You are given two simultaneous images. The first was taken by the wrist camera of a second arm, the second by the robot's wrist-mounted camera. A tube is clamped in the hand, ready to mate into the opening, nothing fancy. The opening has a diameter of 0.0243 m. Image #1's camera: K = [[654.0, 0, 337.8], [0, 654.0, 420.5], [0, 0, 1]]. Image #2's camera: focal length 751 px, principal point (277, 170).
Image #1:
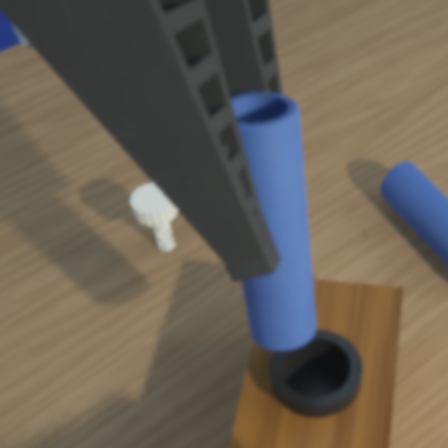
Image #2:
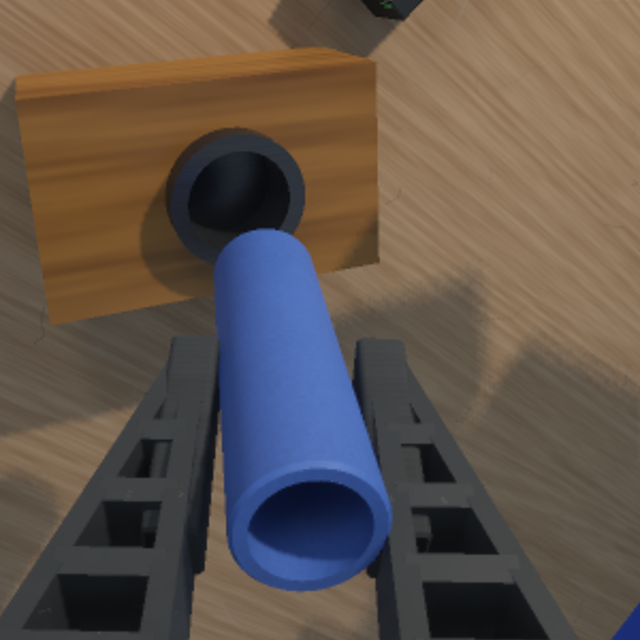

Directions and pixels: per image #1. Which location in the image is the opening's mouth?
(315, 366)
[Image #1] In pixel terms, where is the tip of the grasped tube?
(283, 328)
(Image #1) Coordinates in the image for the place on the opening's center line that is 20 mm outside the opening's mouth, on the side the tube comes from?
(314, 331)
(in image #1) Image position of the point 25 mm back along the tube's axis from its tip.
(274, 261)
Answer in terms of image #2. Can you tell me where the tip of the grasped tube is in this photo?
(263, 274)
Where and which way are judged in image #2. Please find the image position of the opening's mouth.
(240, 202)
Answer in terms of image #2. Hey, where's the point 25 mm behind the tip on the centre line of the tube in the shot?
(275, 340)
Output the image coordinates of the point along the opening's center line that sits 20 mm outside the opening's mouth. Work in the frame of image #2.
(266, 231)
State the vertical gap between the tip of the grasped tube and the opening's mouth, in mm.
19 mm
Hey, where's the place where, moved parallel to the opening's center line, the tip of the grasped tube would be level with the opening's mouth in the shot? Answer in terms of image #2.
(239, 243)
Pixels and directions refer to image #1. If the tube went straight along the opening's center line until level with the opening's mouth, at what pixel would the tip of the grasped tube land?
(287, 362)
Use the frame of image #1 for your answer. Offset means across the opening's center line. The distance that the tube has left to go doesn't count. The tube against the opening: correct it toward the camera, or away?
toward the camera
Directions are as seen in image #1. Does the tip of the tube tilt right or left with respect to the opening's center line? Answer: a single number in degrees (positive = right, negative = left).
1
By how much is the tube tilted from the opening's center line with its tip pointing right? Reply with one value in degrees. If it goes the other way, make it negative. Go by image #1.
1
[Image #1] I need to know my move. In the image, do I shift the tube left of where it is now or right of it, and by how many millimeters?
Right of it, 10 mm
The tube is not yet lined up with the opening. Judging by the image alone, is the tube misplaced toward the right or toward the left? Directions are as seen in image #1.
Toward the left
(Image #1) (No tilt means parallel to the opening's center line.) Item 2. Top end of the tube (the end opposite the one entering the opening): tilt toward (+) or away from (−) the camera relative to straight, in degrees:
-13°
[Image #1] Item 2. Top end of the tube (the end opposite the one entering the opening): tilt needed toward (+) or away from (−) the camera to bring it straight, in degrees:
13°
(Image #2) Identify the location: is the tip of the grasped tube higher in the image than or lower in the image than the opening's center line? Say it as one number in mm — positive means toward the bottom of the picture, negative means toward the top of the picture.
10
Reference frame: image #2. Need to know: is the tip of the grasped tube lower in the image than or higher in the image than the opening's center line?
lower
